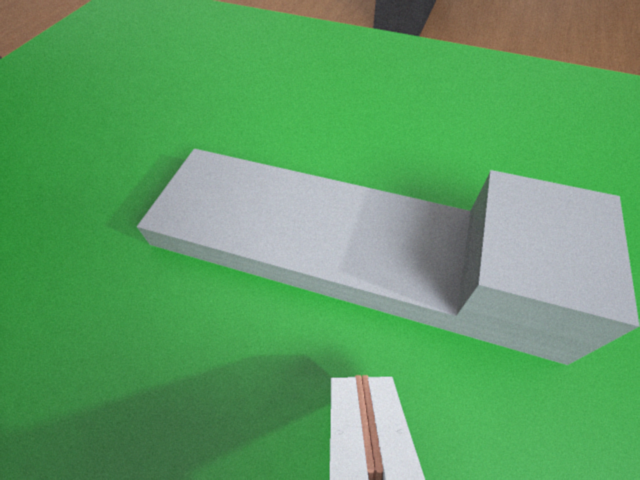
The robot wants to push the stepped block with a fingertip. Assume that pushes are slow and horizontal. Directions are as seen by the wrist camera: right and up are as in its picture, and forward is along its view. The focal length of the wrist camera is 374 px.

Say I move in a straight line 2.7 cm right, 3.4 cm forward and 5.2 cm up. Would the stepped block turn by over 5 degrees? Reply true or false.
true
